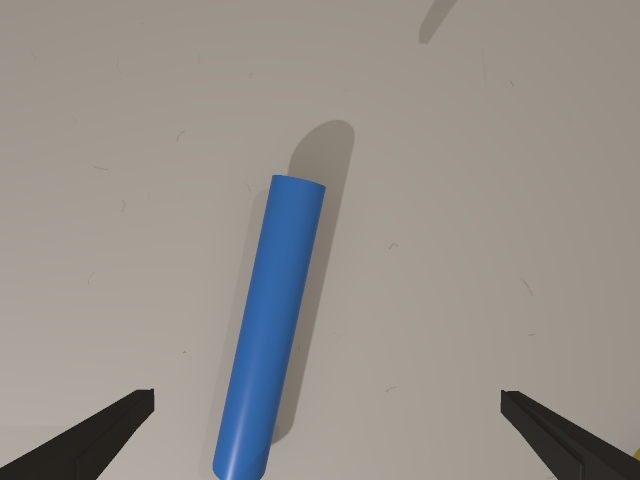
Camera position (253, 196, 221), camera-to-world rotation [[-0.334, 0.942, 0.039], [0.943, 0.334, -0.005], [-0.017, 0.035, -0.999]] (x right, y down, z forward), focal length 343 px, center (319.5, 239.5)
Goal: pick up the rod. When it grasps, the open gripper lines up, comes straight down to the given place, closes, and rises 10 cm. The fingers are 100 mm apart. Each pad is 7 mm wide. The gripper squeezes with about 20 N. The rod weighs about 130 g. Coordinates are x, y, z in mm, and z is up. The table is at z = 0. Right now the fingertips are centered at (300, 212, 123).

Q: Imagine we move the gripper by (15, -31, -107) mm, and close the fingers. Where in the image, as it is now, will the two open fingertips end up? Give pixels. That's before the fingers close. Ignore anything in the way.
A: (187, 317) and (352, 317)

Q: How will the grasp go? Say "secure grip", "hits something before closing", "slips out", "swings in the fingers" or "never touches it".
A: secure grip
